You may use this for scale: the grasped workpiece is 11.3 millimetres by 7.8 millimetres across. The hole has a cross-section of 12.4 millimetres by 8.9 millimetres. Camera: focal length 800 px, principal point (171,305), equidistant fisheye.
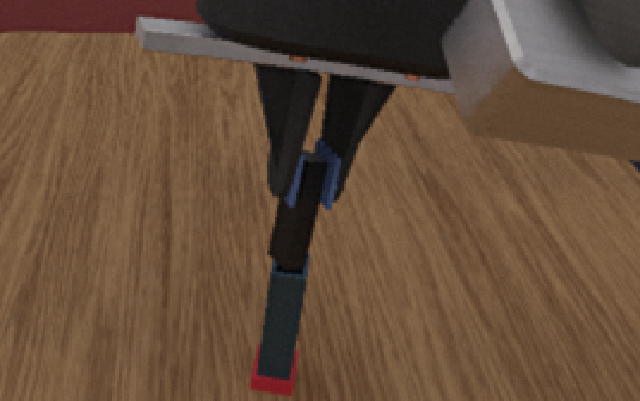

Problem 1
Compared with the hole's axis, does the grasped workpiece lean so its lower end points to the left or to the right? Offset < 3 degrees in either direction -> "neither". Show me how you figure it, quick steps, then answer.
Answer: Lower end at (285,262)
30 mm back along its center line: (304,176)
If it were straight, that would be at (296,181)
The difference has a component of 6.8 px to the right
At about 3.23 px/mm, that's 6.8 / 3.23 = 2.1 mm
Its top leans asin(2.1 / 30) = 4° that way, so its lower end points to the left
Final answer: left
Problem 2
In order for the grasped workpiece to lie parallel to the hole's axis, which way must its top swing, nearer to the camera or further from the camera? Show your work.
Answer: Lower end at (285,262)
30 mm back along its center line: (304,176)
If it were straight, that would be at (296,181)
The difference has a component of 8.0 px further from the camera
At about 1.51 px/mm, that's 8.0 / 1.51 = 5.3 mm
Its top leans asin(5.3 / 30) = 10° that way, so its lower end points nearer to the camera
Final answer: nearer
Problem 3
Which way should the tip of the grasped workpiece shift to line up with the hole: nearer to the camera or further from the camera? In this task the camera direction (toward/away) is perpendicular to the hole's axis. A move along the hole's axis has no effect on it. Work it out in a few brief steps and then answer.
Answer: Lower end at (285,262), hole at (291,262)
Gap along the axis ≈ 2.2 mm
Pushed straight in, it lands at (285,267)
Its miss has a component of 6.2 px nearer to the camera
Scale that way ≈ 1.7 px/mm
Offset = 6.2 / 1.7 = 3.6 mm
Final answer: further
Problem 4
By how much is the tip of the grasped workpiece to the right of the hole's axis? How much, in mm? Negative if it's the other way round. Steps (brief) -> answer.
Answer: Lower end at (285,262), hole at (291,262)
Gap along the axis ≈ 2.2 mm
Pushed straight in, it lands at (285,267)
Its miss has a component of 5.1 px to the left
Scale that way ≈ 3.02 px/mm
Offset = 5.1 / 3.02 = 1.7 mm
Final answer: -1.7
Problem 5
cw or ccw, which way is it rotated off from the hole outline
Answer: ccw
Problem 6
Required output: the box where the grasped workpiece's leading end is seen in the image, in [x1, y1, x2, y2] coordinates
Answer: [267, 253, 304, 270]
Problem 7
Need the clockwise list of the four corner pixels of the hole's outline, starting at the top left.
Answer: (279,250), (305,254), (302,274), (275,270)
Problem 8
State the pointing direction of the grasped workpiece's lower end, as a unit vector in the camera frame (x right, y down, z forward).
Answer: [-0.14, 0.87, 0.47]
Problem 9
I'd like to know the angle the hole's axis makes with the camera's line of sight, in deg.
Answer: 56
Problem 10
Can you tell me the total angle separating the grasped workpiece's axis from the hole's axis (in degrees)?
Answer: 11
